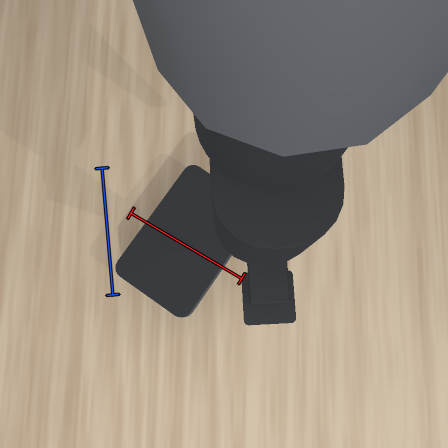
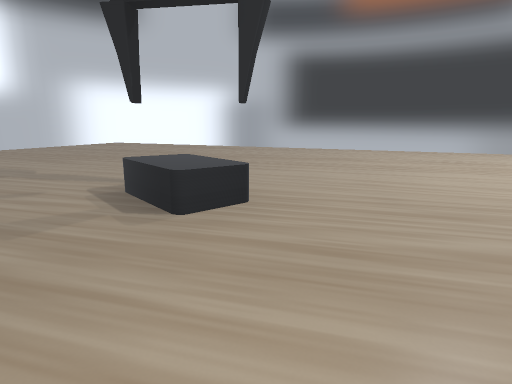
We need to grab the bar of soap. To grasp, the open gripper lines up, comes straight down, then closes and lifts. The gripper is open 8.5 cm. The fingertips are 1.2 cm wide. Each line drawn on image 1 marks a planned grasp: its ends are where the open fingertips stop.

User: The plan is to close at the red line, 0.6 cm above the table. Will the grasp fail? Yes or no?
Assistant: No
